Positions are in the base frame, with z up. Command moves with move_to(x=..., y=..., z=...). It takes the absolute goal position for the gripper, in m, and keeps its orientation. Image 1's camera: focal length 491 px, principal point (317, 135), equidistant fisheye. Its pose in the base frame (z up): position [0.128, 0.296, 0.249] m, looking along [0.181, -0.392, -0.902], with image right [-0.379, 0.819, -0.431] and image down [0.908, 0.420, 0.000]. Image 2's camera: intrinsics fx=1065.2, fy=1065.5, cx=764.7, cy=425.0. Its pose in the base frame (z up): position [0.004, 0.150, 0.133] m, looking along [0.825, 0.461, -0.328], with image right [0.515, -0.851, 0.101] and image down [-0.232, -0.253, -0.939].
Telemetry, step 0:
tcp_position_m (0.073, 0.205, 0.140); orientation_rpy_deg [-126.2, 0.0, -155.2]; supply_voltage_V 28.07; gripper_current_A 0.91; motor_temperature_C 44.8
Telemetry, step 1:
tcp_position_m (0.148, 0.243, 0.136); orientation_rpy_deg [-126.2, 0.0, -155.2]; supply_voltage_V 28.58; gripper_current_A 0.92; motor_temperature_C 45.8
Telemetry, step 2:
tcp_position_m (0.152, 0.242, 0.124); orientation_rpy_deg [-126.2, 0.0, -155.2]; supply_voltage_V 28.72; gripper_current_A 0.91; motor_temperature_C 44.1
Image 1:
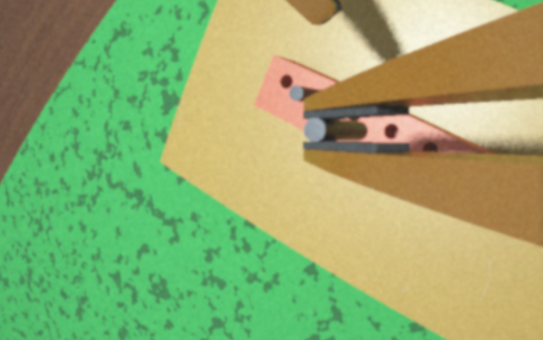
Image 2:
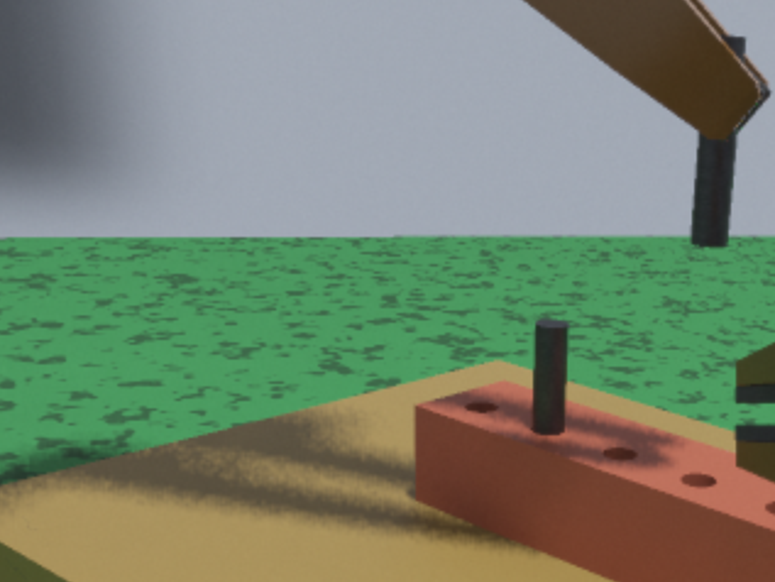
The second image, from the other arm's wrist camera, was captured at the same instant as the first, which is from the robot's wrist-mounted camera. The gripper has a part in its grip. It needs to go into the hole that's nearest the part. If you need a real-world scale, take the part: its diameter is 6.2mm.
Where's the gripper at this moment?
(0.152, 0.242, 0.124)

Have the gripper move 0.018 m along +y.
move_to(x=0.152, y=0.260, z=0.124)

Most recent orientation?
[-126.2, 0.0, -155.2]
